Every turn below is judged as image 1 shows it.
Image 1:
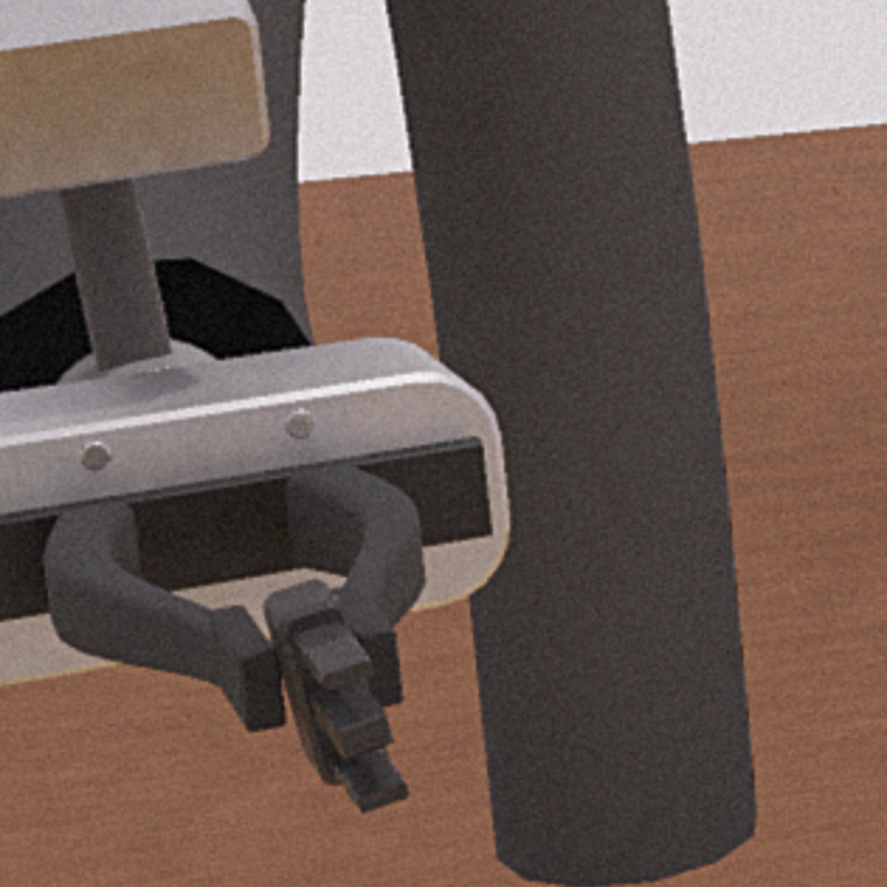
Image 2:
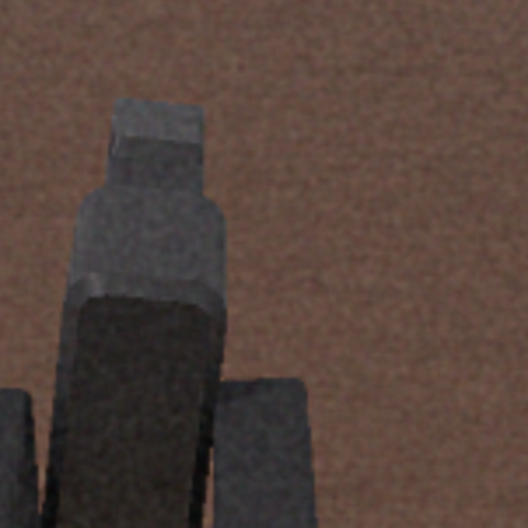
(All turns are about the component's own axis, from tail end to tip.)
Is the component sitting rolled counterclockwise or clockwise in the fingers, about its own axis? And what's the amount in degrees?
8.8 deg counterclockwise
